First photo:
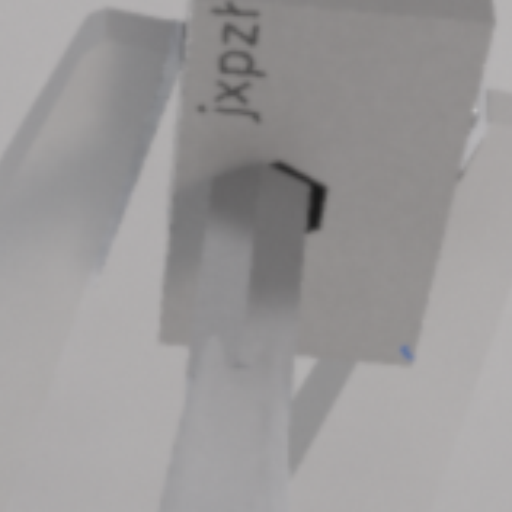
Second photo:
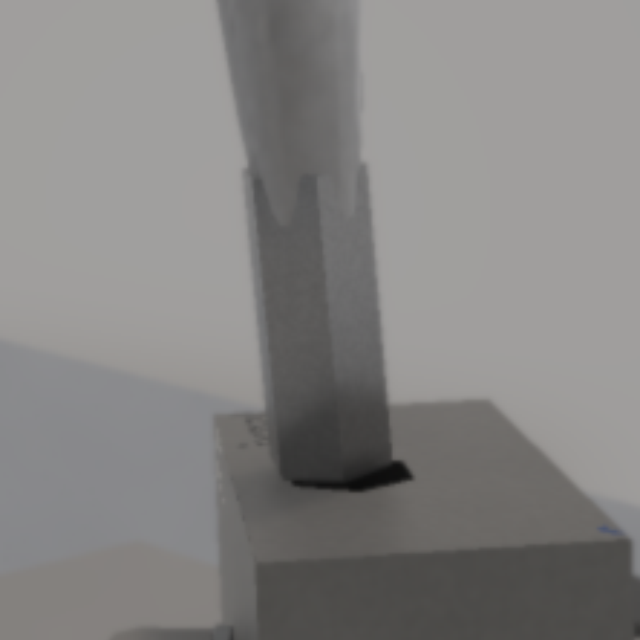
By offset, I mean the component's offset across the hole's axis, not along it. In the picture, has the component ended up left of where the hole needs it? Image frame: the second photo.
Yes

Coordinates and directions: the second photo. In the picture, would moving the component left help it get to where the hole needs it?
No

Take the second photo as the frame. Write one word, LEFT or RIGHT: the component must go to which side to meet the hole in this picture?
RIGHT

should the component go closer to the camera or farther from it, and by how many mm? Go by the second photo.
closer to the camera, 0.7 mm

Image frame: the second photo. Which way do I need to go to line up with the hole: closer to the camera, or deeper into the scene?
Closer to the camera.

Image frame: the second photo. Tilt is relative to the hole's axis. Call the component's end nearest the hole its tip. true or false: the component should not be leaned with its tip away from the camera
true

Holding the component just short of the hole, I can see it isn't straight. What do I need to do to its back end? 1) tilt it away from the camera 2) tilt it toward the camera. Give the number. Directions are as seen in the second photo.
1

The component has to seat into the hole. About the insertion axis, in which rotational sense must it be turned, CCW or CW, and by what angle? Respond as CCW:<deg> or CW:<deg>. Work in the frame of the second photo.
CW:3.7

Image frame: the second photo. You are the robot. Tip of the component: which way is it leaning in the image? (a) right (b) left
a
